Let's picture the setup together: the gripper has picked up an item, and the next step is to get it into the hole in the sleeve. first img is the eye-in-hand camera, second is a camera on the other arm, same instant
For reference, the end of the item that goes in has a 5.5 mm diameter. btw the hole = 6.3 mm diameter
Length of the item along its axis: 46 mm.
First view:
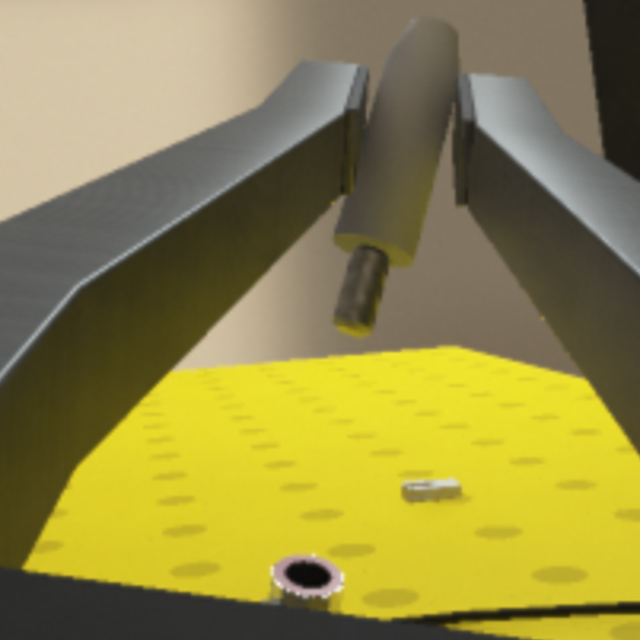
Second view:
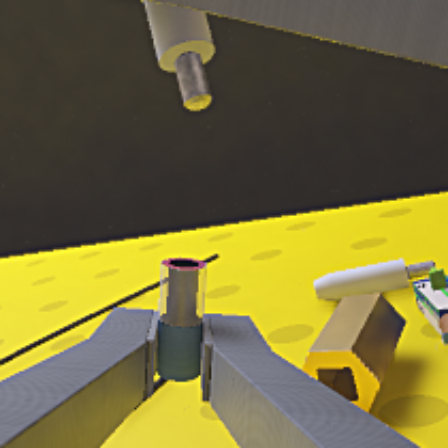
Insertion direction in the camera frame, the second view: [-0.03, 0.97, 0.23]
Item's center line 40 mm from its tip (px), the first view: (424, 64)
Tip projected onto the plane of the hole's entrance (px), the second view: (190, 262)
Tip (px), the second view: (199, 105)
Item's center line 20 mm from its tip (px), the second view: (177, 18)
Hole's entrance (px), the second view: (184, 263)
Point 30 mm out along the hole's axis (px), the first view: (334, 344)
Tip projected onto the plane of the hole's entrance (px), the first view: (322, 577)
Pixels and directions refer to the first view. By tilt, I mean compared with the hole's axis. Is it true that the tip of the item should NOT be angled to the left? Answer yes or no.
yes
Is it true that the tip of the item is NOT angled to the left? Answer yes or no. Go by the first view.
no
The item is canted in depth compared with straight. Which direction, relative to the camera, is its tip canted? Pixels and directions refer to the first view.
Toward the camera
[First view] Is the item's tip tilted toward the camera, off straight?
Yes.
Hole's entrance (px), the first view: (308, 575)
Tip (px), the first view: (350, 331)
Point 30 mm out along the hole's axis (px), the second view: (192, 115)
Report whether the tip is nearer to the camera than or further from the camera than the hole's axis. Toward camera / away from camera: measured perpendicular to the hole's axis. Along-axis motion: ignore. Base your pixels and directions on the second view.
Further
